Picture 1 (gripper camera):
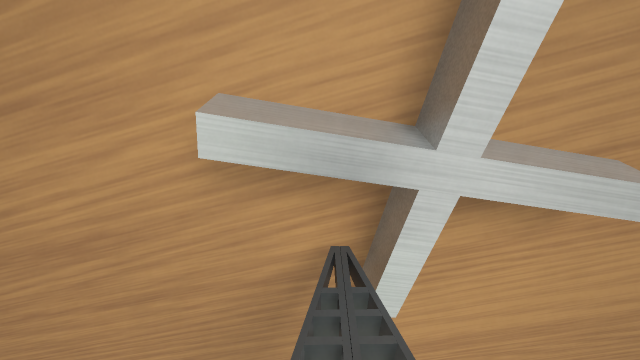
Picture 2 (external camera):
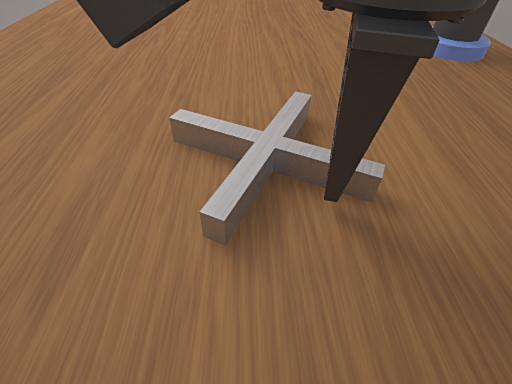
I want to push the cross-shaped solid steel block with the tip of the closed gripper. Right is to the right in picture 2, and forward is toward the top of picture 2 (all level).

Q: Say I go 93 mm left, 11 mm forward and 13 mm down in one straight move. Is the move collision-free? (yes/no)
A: no
